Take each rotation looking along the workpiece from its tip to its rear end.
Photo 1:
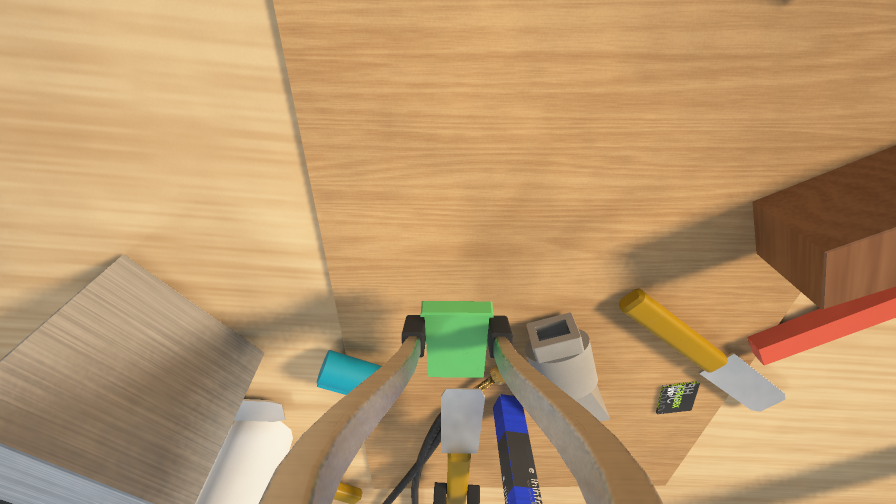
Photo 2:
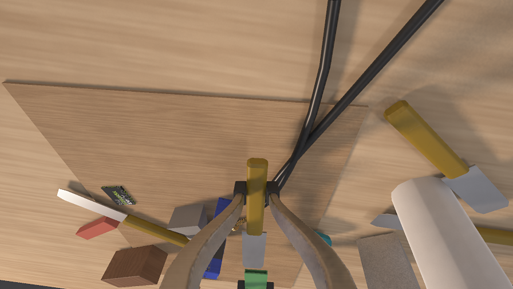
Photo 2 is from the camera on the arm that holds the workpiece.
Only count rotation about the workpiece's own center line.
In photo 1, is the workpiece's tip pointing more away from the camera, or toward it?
Toward
